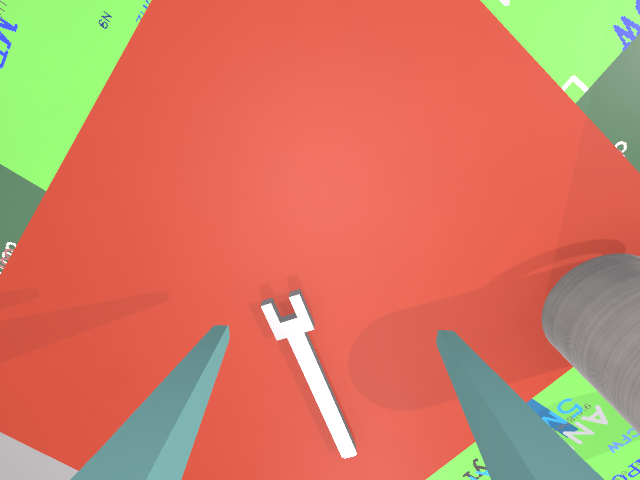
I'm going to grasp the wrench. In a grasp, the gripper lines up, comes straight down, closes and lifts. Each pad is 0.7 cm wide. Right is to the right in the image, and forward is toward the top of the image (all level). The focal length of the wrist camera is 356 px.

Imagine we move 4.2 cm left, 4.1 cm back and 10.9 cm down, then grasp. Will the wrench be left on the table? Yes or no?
Yes

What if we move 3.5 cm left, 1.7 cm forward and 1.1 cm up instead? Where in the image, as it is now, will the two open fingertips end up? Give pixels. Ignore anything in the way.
[118, 307] and [353, 312]

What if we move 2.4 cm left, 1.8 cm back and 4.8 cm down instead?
[210, 307] and [363, 310]

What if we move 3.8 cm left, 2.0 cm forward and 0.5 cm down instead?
[132, 279] and [343, 284]

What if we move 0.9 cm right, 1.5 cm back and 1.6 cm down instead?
[261, 338] and [443, 342]
